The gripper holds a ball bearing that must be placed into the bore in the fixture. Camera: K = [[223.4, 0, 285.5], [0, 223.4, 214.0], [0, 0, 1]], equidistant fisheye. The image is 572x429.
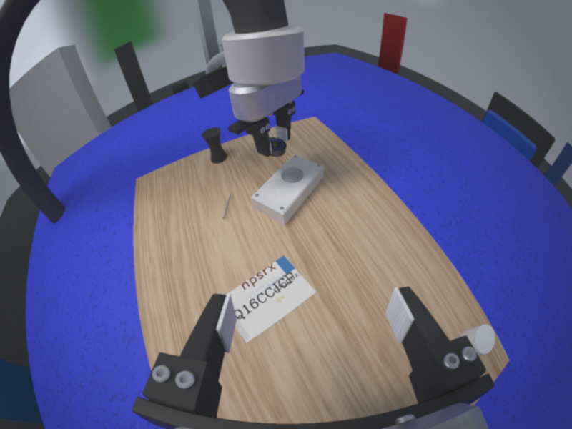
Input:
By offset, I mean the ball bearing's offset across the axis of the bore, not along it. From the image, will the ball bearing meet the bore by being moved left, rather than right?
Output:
No
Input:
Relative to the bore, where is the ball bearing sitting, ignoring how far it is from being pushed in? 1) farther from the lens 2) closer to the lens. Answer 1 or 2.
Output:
1
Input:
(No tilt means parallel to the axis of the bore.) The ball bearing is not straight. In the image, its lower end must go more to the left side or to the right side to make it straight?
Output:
right
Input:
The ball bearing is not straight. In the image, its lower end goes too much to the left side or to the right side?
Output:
left
